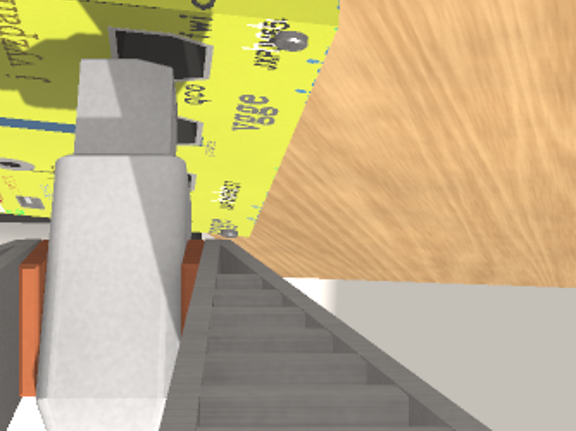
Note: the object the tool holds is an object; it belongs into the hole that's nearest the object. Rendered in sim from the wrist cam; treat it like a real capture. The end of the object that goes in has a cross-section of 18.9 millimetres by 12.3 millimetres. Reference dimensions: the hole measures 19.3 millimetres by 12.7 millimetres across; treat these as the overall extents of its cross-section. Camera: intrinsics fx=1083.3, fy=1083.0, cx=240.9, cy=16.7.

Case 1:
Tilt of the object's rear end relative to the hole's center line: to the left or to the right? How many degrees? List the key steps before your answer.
Leading end at [132, 86]
30 mm back along its center line: [121, 295]
If it were straight, that would be at [105, 299]
The difference has a component of 16.0 px to the right
At about 7.61 px/mm, that's 16.0 / 7.61 = 2.1 mm
Its rear end leans asin(2.1 / 30) = 4° that way, so its leading end points to the left
Final answer: Right, 4 degrees

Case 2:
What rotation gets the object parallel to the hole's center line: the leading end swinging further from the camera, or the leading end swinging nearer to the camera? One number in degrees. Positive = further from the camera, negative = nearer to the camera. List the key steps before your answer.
If it were straight, the object would be seen about 72° from end-on
It's seen about 66° from end-on
Its rear end leans 72 - 66 = 6° nearer to the camera, so its leading end points further from the camera
Final answer: -6
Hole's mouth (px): [161, 58]
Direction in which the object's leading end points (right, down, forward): [0.00, -0.88, 0.47]
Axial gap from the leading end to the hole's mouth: 4.8 mm
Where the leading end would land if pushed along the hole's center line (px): [136, 54]
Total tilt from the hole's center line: 8 degrees
